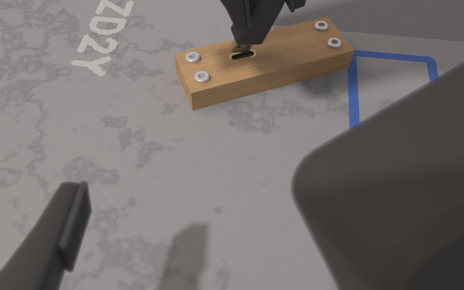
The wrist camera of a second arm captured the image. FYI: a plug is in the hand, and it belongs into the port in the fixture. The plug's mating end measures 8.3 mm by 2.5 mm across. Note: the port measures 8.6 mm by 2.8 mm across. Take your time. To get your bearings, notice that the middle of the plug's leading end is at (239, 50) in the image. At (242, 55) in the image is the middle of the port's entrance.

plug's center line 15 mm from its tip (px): (254, 19)
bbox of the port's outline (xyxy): [231, 50, 254, 59]
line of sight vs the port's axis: 48 degrees
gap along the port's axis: 1.3 mm
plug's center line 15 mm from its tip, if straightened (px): (239, 15)
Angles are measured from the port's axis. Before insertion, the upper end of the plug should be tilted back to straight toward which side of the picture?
Left
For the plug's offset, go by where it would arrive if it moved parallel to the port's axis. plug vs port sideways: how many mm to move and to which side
1.4 mm, right
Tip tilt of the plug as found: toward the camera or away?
As found, the tip is tilted 4° away from the camera.
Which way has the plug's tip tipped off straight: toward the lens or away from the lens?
Away from the lens, by 4°.
